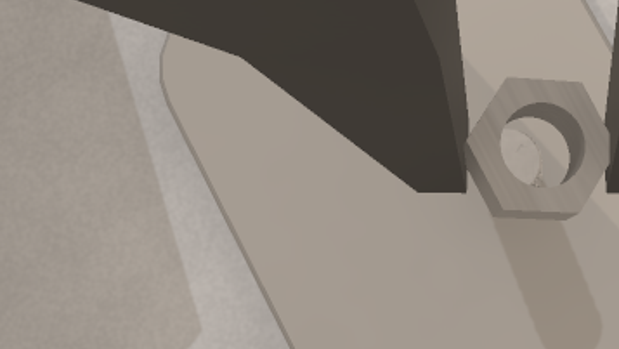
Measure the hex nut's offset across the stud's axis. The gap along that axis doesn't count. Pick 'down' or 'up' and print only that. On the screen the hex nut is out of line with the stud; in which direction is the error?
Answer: down
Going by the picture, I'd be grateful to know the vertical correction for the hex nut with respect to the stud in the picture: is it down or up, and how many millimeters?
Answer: Up, 1 mm
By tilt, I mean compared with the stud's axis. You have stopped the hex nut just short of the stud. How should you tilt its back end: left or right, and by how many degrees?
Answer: Left, 11°
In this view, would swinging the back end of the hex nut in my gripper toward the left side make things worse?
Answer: No
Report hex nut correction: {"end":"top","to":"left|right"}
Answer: {"end":"top","to":"left"}
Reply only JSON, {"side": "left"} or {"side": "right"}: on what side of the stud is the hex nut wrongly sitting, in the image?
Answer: {"side": "right"}
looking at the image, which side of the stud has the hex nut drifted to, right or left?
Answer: right
